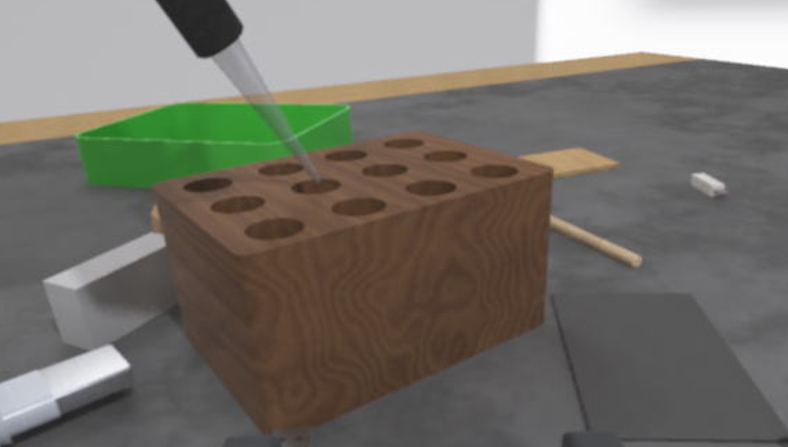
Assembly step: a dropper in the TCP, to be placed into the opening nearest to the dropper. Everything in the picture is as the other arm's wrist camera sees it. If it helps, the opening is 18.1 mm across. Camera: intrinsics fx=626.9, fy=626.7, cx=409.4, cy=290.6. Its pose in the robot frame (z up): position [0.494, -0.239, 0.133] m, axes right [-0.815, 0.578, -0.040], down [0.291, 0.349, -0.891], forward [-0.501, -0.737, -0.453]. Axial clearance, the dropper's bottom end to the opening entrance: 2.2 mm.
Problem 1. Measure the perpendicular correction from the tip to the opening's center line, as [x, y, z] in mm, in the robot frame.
[0.0, -2.3, 0.0]
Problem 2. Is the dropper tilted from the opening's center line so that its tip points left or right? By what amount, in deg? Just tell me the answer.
26.1 degrees right
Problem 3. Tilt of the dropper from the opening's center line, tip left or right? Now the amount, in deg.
26.1 degrees right
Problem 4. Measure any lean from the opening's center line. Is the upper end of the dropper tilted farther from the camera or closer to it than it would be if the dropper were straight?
closer
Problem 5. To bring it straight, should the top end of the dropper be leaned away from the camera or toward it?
Lean it 12.9 degrees away from the camera.
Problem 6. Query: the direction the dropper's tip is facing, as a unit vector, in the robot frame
[-0.48, 0.01, -0.88]
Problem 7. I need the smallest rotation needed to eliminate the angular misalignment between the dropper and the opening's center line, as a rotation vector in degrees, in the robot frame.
[-1, -29, 0]
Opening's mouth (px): (316,186)
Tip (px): (318,181)
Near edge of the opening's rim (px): (316,193)
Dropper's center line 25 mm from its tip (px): (278,124)
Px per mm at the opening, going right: 2.8
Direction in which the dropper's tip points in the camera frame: [0.44, 0.64, 0.63]
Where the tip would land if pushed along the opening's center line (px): (319,187)
